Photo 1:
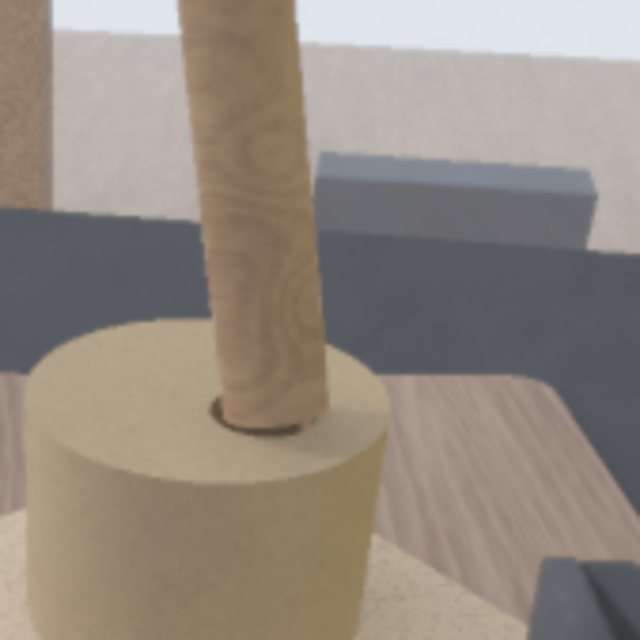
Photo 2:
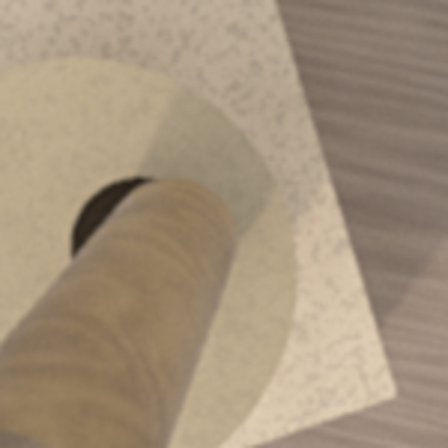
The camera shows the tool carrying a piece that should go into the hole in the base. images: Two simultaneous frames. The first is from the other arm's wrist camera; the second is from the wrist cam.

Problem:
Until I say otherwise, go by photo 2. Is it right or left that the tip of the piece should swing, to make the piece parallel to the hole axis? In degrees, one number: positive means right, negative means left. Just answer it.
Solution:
-12

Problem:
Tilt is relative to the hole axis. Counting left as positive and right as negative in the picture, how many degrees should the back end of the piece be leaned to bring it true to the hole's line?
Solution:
-12°

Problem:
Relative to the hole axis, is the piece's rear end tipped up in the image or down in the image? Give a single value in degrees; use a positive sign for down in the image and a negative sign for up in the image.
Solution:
7

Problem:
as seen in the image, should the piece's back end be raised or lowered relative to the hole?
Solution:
it should be raised.

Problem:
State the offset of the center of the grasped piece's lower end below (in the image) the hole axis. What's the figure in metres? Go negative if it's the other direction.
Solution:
-0.0006
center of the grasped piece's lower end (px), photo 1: (276, 410)
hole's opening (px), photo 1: (263, 412)
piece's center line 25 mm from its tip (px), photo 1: (263, 284)
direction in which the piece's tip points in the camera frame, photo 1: [0.15, 0.91, 0.40]
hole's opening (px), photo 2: (135, 244)
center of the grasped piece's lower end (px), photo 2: (171, 243)
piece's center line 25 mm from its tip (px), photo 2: (147, 284)
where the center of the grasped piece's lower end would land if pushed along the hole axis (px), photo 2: (169, 241)
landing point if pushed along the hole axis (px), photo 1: (275, 424)
